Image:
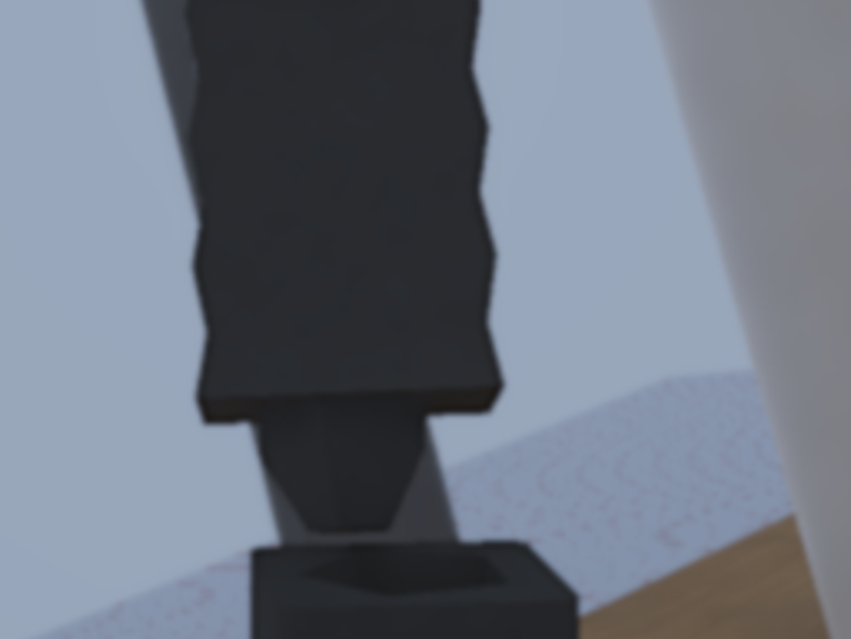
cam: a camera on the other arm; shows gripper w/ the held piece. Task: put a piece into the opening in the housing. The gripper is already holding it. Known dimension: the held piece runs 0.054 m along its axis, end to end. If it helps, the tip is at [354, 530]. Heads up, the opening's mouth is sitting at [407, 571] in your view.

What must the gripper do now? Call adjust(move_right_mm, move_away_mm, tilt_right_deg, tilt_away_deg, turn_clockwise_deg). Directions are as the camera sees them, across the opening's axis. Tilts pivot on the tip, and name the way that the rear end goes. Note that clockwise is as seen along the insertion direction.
adjust(2.6, -5.7, 3, -16, -6)
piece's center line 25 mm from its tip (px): [332, 41]
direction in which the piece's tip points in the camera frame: [0.04, 0.96, -0.28]
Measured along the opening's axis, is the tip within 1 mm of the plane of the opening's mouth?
yes
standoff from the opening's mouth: 1 mm
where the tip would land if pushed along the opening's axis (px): [354, 545]
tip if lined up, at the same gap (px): [407, 555]
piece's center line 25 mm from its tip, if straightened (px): [353, 22]
